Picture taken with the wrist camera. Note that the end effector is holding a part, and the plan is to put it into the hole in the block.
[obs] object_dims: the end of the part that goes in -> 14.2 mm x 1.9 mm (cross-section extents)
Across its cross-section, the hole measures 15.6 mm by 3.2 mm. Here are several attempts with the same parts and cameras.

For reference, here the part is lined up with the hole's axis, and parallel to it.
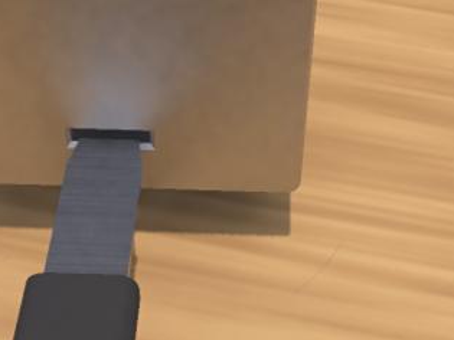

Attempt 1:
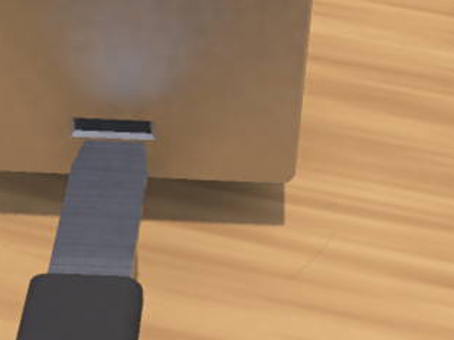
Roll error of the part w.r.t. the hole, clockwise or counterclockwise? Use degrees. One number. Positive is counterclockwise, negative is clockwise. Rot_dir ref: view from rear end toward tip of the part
1
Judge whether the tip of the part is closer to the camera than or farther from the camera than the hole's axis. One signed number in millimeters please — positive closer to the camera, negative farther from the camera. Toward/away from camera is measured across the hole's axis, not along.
3

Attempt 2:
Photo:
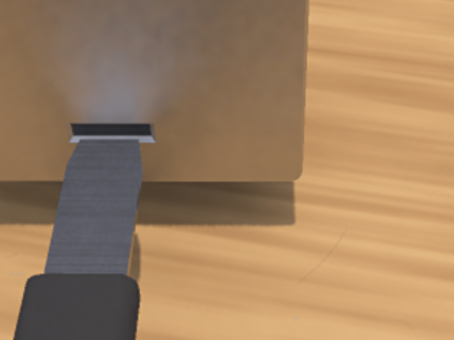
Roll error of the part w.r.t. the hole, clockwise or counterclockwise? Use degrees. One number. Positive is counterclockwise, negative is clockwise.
0
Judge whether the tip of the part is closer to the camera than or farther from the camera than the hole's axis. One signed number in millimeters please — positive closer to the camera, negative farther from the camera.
0

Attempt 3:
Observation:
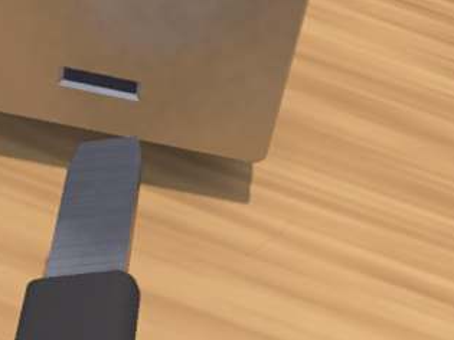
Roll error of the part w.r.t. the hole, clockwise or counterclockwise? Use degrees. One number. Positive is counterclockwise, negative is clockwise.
21
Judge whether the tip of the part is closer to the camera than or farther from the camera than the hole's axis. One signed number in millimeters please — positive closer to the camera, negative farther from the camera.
2

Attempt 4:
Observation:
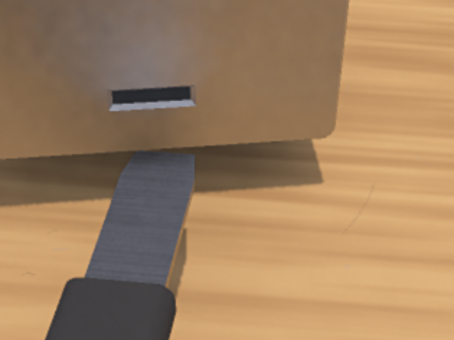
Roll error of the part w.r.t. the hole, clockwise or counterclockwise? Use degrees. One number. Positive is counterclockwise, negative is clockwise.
2
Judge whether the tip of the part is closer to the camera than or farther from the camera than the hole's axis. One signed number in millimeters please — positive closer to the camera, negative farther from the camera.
-7

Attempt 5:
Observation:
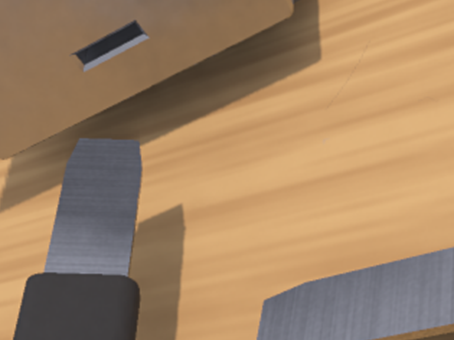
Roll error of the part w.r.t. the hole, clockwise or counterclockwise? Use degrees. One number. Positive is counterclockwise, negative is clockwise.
-32
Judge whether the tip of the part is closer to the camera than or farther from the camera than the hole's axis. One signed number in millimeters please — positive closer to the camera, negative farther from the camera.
-3

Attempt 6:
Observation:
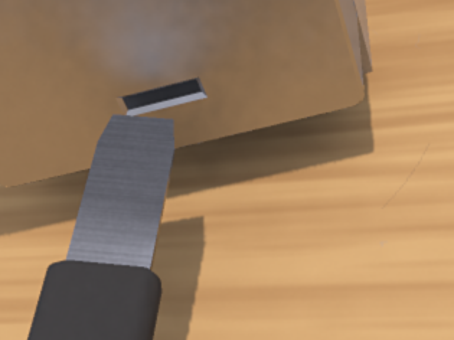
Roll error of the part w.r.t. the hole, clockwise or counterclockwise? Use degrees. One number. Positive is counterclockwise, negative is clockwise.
-19
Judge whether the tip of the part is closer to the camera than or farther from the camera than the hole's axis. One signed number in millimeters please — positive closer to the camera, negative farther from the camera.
0

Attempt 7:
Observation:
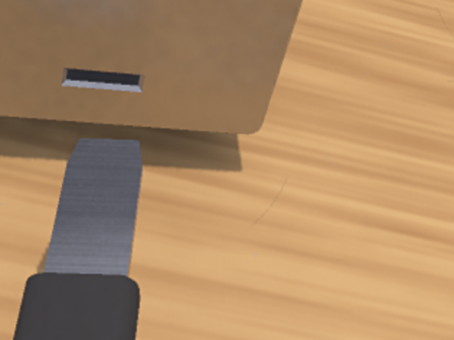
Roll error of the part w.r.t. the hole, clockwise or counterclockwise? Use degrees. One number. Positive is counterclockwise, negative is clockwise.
11
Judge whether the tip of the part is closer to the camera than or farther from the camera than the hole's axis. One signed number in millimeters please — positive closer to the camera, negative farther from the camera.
7
